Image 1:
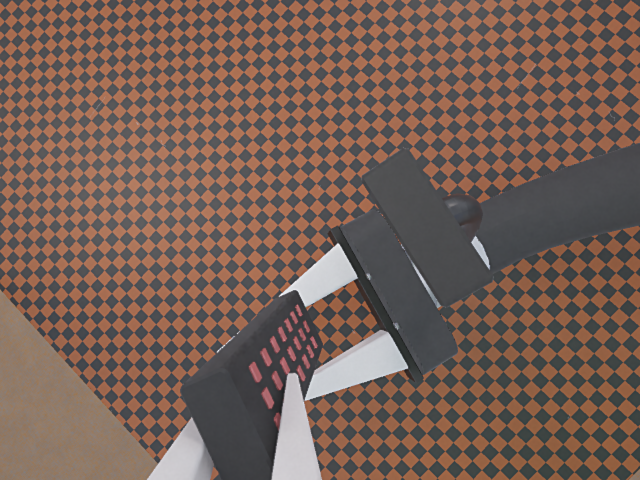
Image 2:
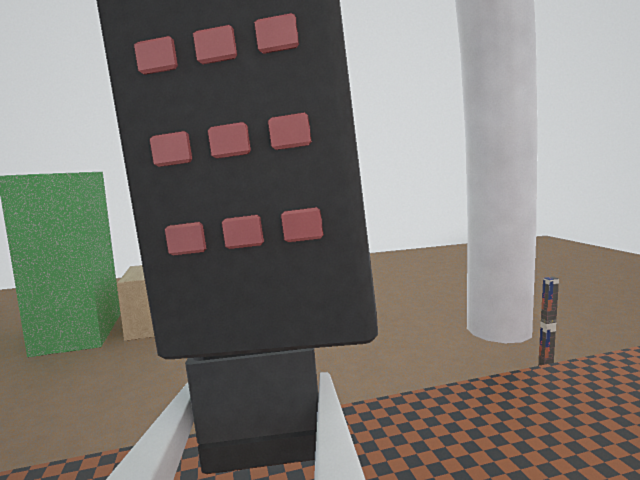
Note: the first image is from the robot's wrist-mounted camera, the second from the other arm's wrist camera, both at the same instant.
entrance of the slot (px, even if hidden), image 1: (233, 388)
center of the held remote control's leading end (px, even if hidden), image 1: (298, 322)
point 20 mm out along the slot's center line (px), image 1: (222, 402)
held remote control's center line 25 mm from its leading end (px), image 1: (288, 338)
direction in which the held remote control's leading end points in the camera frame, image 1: [0.12, -0.05, 0.99]
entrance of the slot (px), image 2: (252, 343)
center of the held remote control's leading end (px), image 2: (273, 335)
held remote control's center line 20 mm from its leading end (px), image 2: (255, 206)
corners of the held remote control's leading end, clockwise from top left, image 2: (160, 360), (196, 329), (372, 314), (373, 343)
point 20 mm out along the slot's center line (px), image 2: (245, 279)
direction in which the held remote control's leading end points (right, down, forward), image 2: [0.13, 0.99, 0.10]
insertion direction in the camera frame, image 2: [0.08, 0.98, 0.17]
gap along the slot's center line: 27 mm
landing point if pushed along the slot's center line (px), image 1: (304, 313)
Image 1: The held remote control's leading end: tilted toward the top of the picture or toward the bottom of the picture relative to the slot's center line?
up
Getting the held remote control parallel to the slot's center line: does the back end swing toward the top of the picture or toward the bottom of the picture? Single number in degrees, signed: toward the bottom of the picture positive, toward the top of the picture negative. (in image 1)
-4
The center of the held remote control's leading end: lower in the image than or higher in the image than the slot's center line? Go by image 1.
higher
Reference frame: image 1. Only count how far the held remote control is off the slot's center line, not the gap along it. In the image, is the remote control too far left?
No
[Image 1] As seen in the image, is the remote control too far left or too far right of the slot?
Too far right
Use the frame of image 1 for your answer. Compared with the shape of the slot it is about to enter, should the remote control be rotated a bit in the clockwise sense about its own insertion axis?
No
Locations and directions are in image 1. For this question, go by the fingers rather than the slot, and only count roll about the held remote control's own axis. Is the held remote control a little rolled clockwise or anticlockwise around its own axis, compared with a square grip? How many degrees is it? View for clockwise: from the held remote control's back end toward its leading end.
anticlockwise, 22°
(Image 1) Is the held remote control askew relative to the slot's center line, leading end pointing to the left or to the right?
right
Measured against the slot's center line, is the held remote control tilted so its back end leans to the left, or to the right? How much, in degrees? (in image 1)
left, 2°
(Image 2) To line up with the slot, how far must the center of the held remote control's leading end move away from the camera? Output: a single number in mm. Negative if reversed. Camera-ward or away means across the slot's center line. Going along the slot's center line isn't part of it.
+59
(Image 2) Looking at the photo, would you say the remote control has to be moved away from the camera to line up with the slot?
Yes
